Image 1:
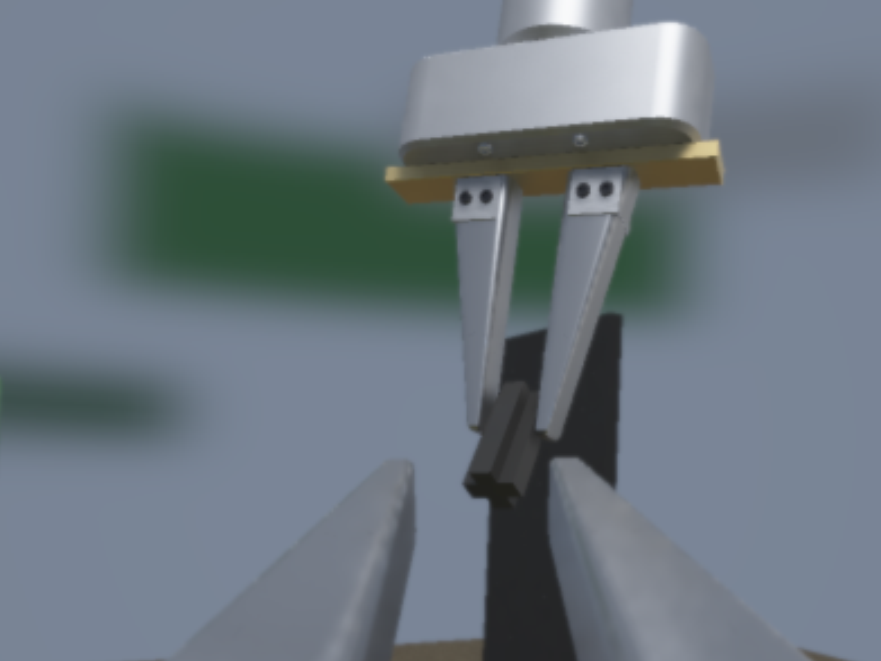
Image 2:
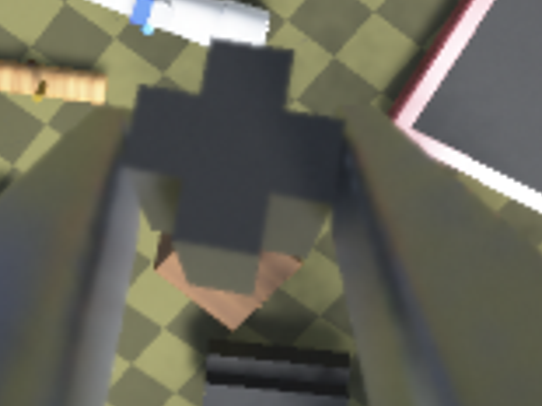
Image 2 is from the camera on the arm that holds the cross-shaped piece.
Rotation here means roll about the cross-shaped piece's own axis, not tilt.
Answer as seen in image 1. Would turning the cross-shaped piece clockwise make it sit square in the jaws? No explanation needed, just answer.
Yes

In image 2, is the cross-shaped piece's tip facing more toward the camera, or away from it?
Away

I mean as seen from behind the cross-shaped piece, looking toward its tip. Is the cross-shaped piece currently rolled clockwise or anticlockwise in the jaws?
Clockwise

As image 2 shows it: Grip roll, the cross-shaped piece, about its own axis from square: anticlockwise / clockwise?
Clockwise

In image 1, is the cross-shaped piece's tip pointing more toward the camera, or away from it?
Toward
